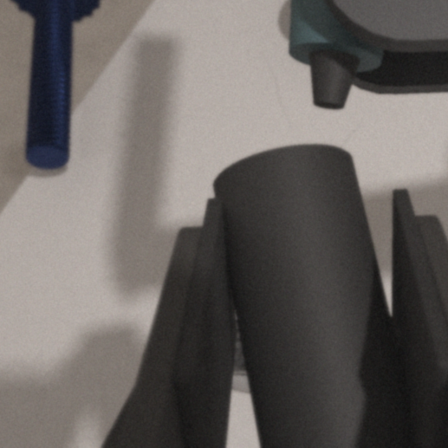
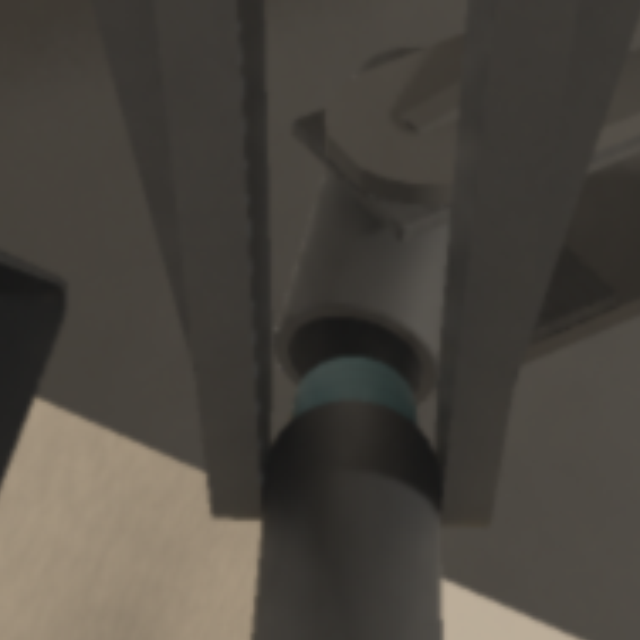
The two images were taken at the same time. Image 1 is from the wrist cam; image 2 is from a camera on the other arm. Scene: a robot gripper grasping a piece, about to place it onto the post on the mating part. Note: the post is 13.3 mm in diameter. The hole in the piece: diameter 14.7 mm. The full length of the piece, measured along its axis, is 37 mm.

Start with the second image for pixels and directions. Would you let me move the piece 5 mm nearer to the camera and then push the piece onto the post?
No. Tilt the piece's back end 11° to the left and 19° further from the camera, pivoting on its leading end. Then make that move, and guide it straight on.
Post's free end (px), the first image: (328, 105)
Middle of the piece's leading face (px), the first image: (283, 172)
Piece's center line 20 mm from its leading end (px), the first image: (315, 327)
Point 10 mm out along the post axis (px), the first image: (319, 182)
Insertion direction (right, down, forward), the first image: [0.12, -0.99, 0.12]
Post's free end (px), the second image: (355, 374)
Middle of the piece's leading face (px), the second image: (355, 363)
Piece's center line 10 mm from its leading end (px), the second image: (375, 290)
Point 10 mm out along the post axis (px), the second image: (356, 320)
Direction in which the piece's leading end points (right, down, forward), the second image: [-0.20, 0.88, -0.44]
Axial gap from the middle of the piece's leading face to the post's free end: 9 mm
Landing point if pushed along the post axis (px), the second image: (354, 413)
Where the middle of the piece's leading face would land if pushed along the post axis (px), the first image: (292, 101)
